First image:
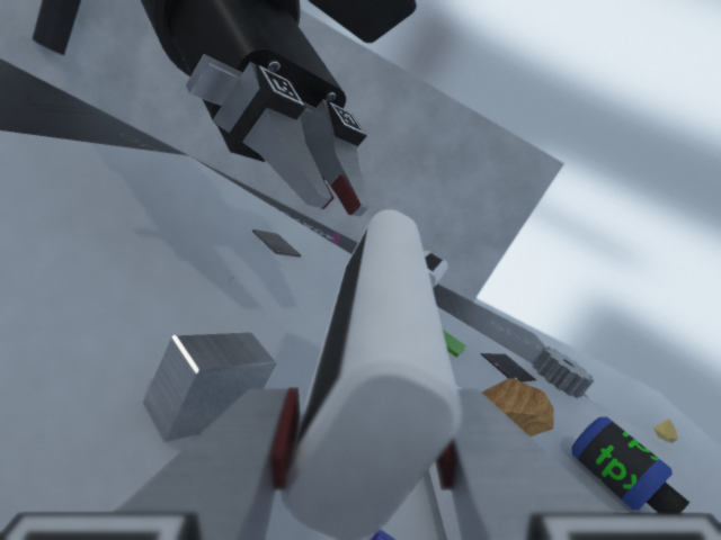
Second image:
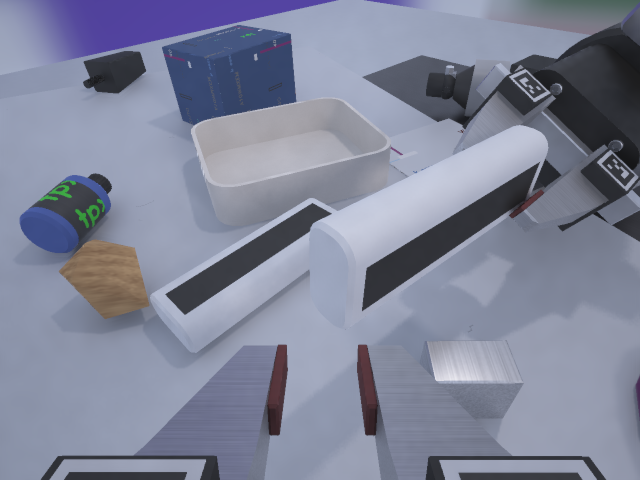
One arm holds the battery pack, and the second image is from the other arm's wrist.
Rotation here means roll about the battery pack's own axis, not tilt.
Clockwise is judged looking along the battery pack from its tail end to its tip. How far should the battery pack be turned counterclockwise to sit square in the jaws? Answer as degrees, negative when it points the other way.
28

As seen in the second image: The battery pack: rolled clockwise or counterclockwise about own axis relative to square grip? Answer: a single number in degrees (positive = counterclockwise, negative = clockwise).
28

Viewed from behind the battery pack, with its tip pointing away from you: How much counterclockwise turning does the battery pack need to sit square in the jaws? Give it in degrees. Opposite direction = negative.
28

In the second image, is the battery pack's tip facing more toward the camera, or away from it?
Toward

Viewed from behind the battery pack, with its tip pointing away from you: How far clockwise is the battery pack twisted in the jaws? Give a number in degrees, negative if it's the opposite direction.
28
